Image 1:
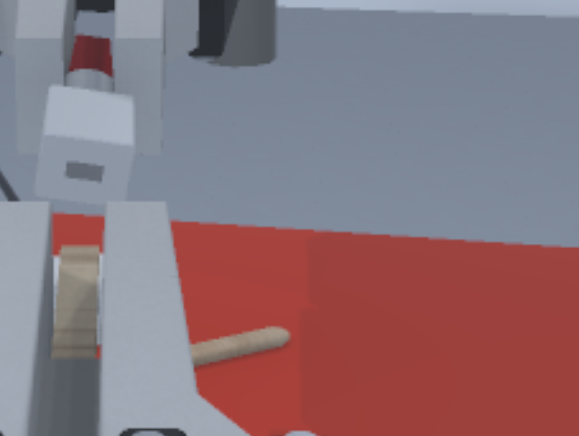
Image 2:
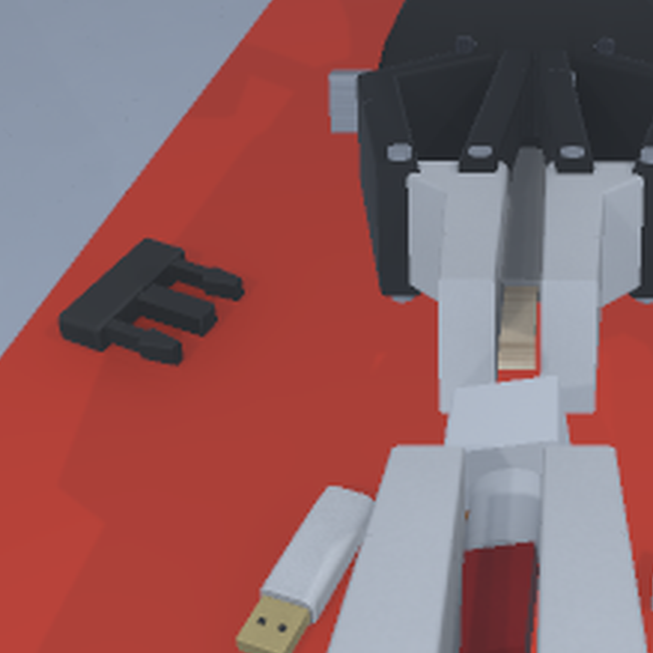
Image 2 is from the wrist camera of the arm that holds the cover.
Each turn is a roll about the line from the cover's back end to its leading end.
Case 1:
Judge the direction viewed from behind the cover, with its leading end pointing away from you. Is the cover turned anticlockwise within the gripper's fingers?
Yes

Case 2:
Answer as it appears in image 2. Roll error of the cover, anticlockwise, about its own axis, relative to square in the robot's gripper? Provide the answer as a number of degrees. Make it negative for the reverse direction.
+9

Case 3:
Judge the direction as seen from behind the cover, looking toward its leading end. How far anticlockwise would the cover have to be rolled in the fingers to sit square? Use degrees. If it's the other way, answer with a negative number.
-9

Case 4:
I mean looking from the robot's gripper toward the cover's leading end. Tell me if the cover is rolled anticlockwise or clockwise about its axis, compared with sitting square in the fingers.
Anticlockwise
